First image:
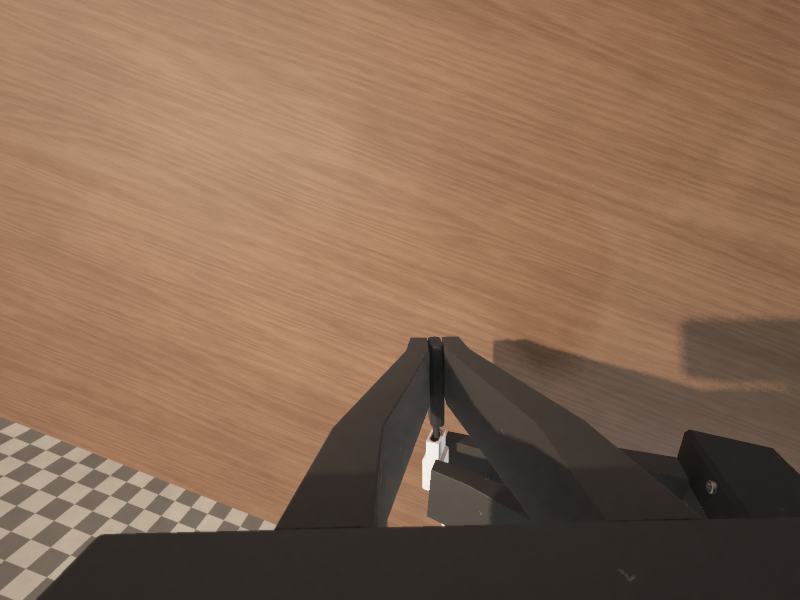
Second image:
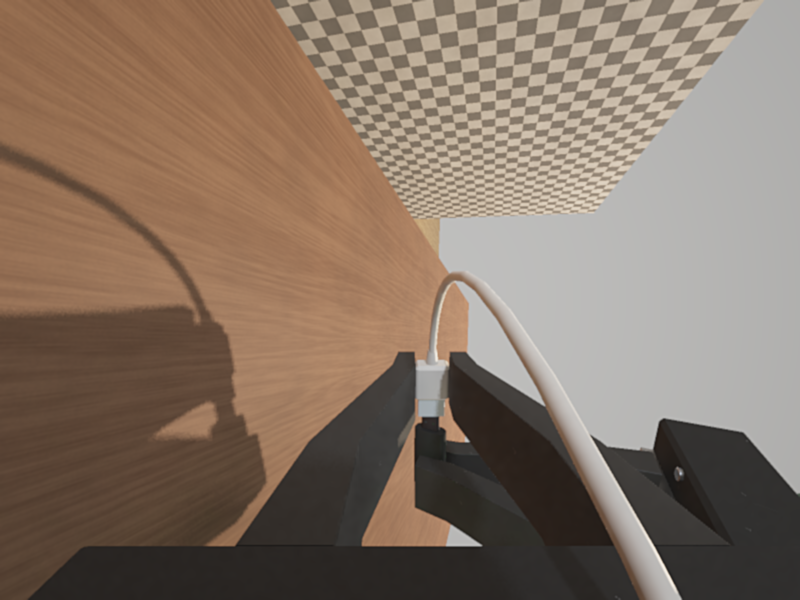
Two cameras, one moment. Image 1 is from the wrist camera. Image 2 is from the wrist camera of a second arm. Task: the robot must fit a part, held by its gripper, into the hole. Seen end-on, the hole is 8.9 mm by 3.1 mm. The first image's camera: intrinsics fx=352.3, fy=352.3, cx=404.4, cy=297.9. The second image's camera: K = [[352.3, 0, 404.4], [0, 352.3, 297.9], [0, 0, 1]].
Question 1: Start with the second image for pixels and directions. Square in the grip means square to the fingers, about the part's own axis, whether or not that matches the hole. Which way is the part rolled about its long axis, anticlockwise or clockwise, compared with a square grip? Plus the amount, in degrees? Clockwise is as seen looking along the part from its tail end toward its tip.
2° anticlockwise

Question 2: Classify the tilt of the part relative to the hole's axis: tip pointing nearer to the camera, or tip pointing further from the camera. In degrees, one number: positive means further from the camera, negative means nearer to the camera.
-1

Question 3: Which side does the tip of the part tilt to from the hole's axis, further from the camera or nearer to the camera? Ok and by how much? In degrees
1° nearer
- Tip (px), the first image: [436, 432]
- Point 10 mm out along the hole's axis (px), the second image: [430, 432]
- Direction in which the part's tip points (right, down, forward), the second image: [0.00, -0.96, -0.27]
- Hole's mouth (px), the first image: [435, 435]
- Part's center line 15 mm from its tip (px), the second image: [430, 443]
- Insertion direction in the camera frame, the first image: [0.01, 0.98, 0.21]
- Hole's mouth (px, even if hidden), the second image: [430, 412]
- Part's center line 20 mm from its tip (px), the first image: [435, 390]
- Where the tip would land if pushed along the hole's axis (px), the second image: [430, 412]

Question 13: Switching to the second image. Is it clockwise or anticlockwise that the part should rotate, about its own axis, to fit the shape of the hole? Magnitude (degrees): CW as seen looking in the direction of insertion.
23° clockwise

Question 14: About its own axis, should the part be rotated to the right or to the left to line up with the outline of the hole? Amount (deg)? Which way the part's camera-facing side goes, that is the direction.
23° right

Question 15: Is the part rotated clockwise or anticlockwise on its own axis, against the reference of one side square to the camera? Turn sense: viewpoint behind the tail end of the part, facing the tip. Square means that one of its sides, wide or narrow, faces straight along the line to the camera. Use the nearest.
Anticlockwise
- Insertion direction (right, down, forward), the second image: [0.00, -0.97, -0.25]
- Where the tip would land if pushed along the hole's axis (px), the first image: [436, 435]
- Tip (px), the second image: [430, 414]
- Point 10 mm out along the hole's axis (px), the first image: [436, 414]
